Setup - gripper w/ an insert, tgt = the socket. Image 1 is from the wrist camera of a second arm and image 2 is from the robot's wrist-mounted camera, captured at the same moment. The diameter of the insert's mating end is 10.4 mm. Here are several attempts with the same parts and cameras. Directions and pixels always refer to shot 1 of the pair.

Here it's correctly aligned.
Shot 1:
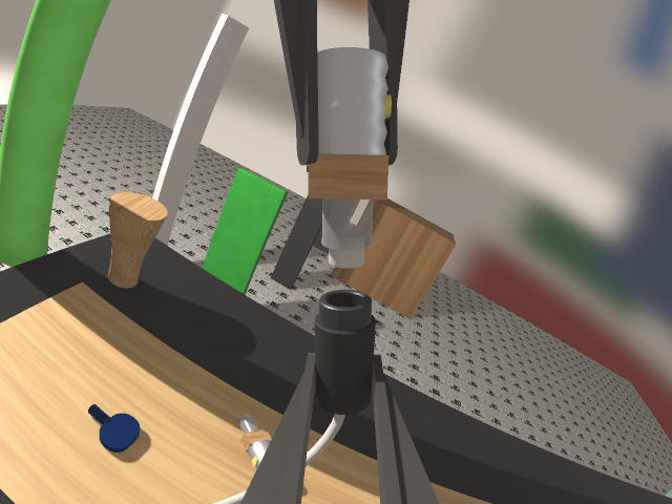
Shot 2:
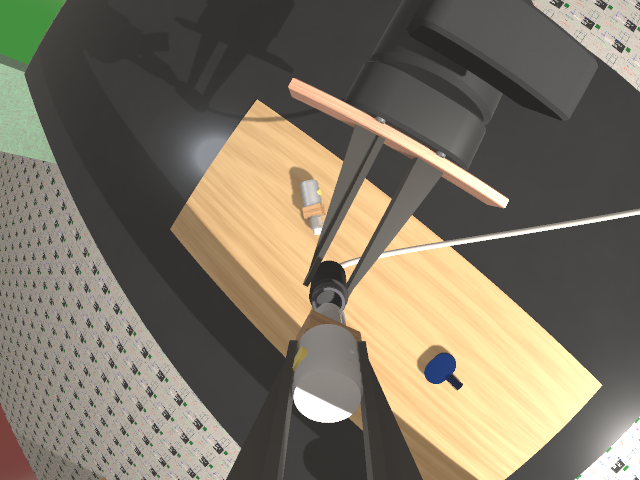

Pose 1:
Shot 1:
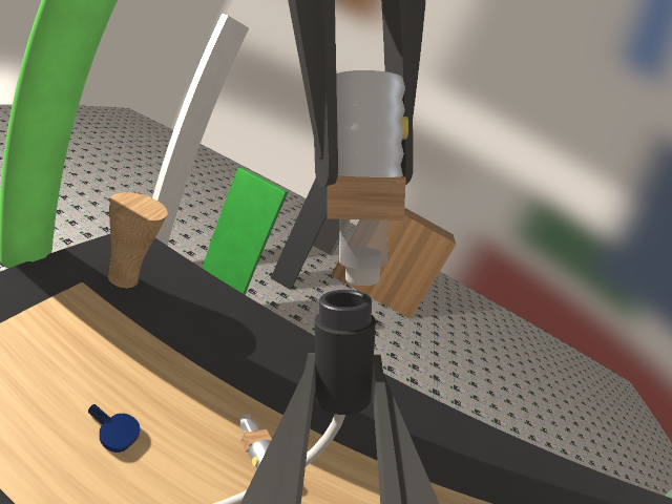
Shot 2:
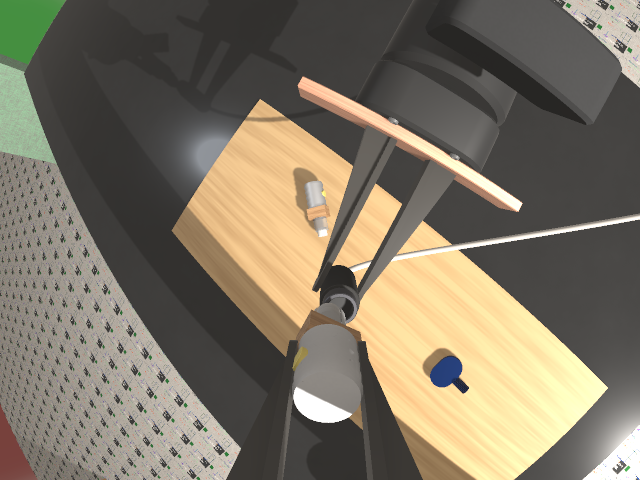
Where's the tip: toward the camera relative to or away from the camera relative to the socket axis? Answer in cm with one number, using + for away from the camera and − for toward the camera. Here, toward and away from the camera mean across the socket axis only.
+0.2
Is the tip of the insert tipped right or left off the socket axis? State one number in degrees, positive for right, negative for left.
0
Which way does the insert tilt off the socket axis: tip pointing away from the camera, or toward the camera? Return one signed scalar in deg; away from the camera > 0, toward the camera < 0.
0
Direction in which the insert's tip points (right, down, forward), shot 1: [-0.02, 0.96, 0.27]

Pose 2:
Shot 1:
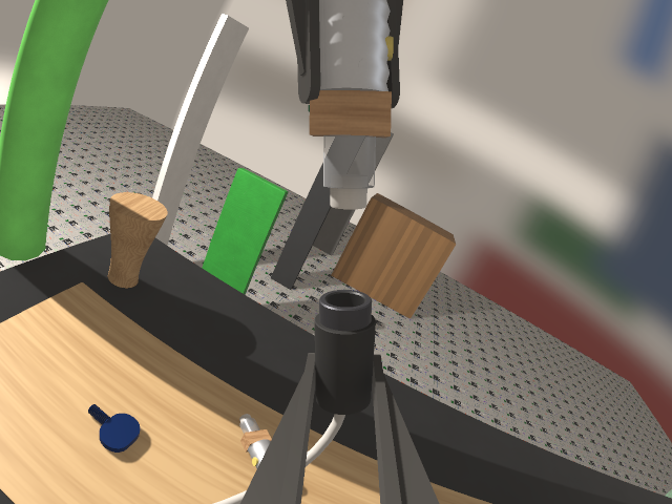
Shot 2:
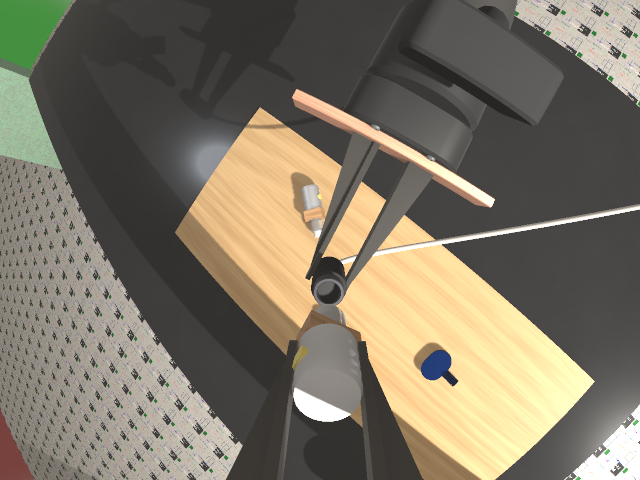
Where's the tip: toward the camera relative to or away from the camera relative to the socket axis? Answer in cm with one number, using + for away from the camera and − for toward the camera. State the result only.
-0.1
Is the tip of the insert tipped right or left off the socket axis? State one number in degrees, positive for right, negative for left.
0
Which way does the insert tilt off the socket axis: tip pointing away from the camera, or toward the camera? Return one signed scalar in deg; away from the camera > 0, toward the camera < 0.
0
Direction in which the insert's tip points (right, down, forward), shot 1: [-0.02, 0.96, 0.27]

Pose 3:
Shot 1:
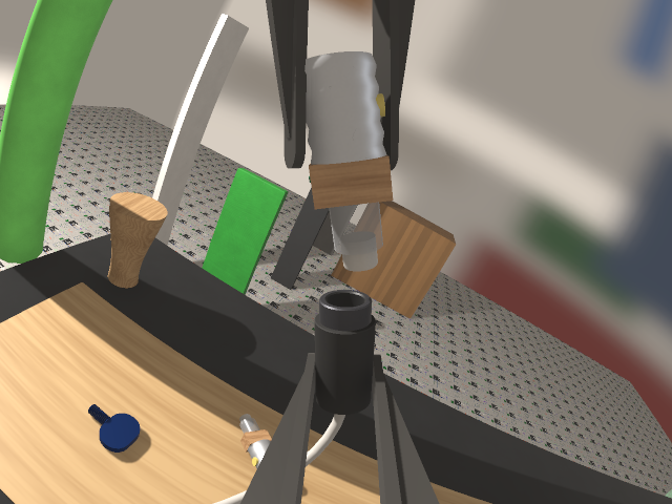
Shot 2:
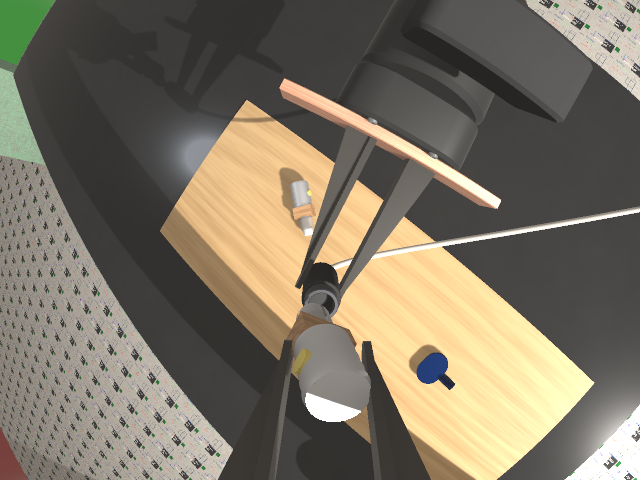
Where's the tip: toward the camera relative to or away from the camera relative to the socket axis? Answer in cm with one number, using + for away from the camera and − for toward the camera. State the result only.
+0.1
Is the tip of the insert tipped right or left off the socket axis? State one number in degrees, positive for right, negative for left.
+8
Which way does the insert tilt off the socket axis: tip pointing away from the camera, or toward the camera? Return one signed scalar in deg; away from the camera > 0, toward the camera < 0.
+4
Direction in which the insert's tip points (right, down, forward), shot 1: [0.12, 0.94, 0.33]

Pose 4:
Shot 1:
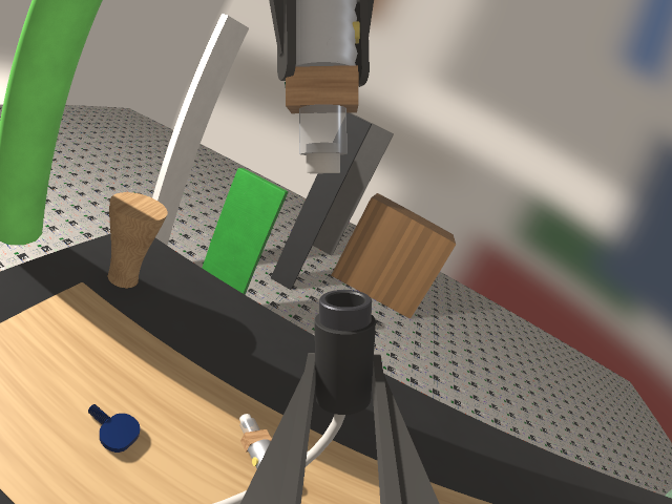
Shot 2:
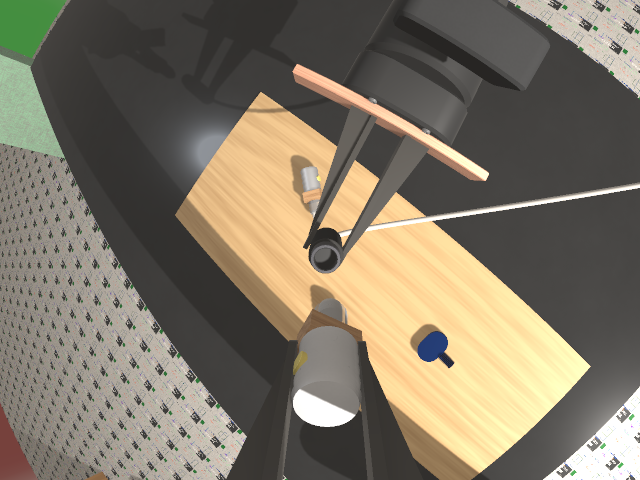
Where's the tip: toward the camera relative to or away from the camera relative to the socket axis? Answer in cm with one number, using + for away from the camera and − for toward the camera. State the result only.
+0.9
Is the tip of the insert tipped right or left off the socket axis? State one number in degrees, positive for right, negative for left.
+1
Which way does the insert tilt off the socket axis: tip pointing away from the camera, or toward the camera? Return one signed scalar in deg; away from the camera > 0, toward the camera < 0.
-5
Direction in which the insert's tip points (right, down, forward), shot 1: [0.00, 0.98, 0.19]

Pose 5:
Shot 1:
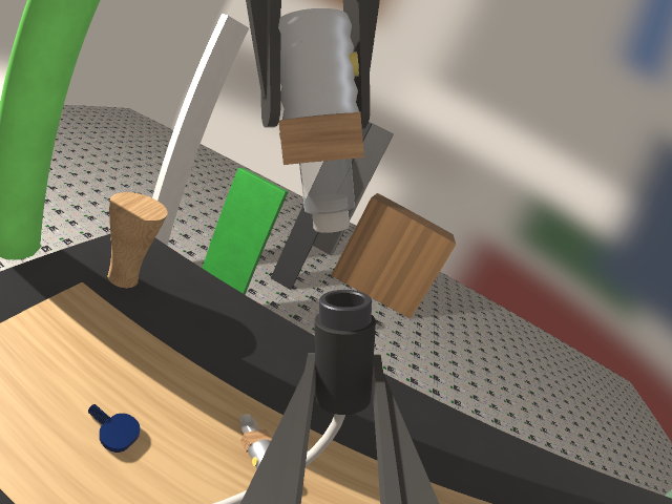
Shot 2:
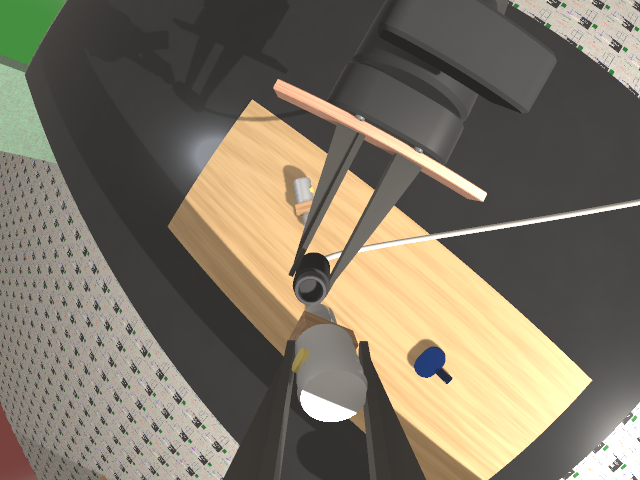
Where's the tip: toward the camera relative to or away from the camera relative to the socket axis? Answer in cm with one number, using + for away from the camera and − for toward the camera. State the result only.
0.0
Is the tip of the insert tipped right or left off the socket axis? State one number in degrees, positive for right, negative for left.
+6
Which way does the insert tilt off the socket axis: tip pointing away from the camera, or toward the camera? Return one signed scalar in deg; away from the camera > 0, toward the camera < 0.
+3
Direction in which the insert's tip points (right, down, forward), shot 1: [0.09, 0.94, 0.32]
